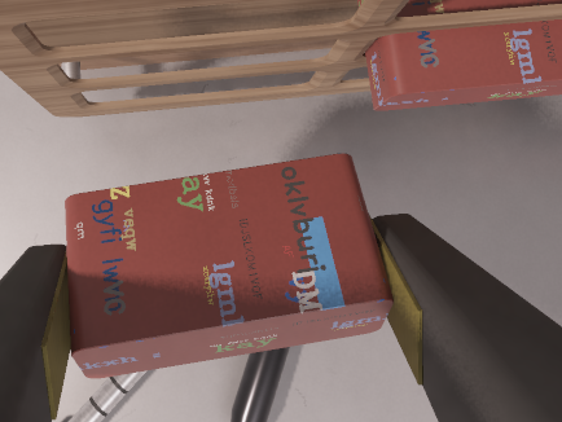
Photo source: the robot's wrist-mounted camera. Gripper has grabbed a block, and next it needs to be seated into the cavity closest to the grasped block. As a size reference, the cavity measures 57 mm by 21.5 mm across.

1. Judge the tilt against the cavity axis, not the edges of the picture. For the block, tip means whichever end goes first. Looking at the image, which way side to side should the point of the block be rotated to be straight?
Right

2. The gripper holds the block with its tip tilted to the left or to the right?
The tip is tilted to the left.

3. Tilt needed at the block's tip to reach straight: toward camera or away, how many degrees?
Toward, 22°
